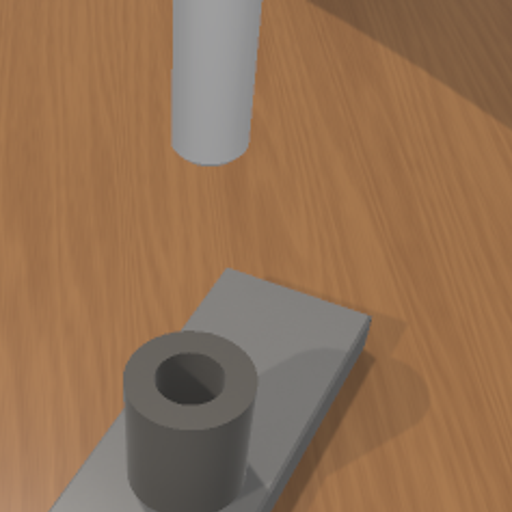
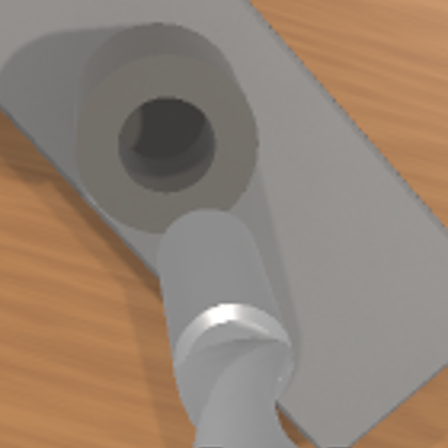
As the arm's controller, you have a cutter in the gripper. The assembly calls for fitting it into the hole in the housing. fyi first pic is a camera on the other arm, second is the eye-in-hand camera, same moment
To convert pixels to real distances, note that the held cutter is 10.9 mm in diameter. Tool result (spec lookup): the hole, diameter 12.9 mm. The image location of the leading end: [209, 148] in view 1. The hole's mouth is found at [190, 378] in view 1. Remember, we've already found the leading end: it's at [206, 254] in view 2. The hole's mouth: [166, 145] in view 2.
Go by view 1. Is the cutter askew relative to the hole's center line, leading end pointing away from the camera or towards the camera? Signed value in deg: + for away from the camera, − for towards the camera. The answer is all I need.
0
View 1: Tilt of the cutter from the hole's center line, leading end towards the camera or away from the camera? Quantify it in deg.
0 degrees
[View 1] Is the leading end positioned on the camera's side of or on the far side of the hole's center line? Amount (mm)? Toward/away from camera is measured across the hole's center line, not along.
Far side, 3 mm
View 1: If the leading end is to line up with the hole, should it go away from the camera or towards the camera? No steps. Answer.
Towards
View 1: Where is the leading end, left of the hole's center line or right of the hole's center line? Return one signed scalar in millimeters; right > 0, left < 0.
1
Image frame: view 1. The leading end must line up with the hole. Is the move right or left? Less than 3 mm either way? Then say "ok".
ok
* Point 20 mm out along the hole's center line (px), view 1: [193, 292]
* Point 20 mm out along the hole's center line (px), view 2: [175, 181]
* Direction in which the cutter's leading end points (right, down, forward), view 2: [-0.11, -0.24, 0.97]
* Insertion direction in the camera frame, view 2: [-0.11, -0.24, 0.97]
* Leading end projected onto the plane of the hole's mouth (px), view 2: [183, 163]
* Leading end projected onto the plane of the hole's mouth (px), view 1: [198, 366]
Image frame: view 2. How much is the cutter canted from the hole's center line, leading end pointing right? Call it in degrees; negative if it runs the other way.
0
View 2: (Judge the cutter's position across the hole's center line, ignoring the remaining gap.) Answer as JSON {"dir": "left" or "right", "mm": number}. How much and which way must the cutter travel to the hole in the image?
{"dir": "left", "mm": 2}
